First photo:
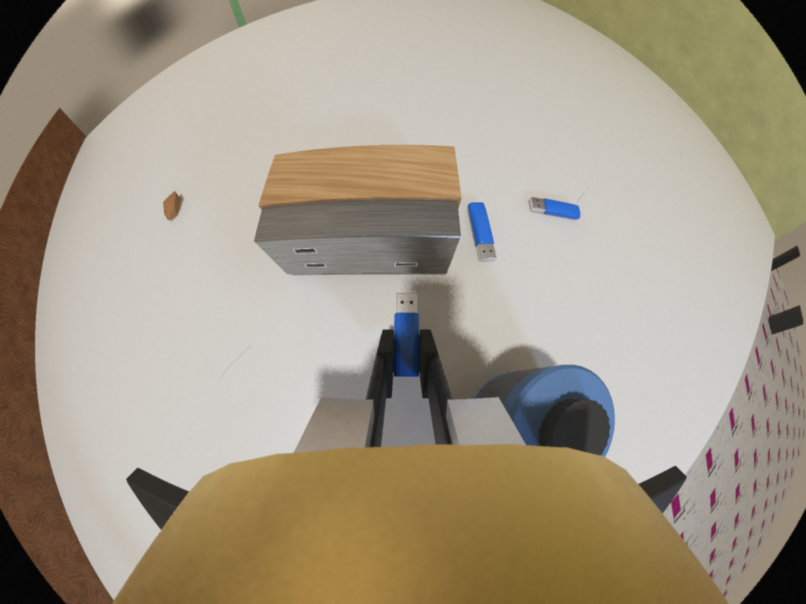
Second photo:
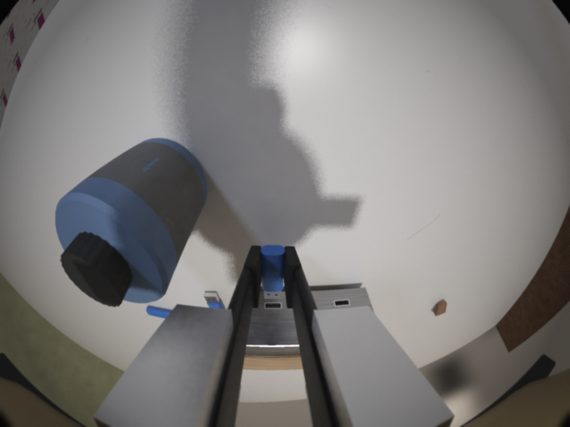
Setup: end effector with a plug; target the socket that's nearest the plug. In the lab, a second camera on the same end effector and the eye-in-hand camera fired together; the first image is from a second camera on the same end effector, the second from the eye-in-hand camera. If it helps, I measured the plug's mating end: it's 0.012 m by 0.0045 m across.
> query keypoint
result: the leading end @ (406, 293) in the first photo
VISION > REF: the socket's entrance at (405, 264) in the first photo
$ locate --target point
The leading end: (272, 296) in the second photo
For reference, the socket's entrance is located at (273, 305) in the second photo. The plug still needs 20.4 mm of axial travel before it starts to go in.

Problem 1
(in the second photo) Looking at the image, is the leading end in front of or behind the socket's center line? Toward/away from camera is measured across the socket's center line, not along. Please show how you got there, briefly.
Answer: The second photo: leading end at (272, 296), socket at (273, 305)
The first photo: leading end at (406, 293), socket at (405, 264)
Let g be the gap along the axis, d the offset away from the second photo's camera, and s the offset to the right in the second photo
s ≈ -0.5 mm
In the second photo it looks 6.7 mm out along the axis: 0.52 g + 0.85 d = 6.7
In the first photo it looks 16.9 mm out along the axis: 0.92 g + 0.4 d - 0.01 s = 16.9
Solving: g = 20.3 mm, d = -4.6 mm
So: In front
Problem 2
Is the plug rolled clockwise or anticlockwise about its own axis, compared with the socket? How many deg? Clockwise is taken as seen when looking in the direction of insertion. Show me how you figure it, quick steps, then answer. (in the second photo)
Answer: Across its leading end, its midline runs from (264, 296) to (280, 296)
Matched to the socket, that would run from (264, 296) to (280, 296)
So it's rolled about 0°
So: 0 degrees
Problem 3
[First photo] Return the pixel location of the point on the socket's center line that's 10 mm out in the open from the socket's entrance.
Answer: (405, 279)
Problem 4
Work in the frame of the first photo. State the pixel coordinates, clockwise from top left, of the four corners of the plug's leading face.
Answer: (396, 292), (417, 292), (416, 295), (396, 295)
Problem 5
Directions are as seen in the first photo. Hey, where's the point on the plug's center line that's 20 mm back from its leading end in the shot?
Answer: (406, 327)
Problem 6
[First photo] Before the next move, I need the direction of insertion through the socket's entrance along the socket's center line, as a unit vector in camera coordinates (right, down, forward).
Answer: [0.01, -0.96, 0.27]
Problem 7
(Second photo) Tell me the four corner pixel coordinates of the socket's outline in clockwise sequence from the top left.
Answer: (265, 303), (280, 303), (280, 308), (265, 308)
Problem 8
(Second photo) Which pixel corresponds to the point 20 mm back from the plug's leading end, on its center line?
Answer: (272, 279)
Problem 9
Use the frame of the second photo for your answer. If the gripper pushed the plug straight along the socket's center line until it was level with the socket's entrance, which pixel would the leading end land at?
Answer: (272, 310)
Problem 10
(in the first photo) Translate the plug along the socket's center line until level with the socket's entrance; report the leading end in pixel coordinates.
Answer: (406, 261)
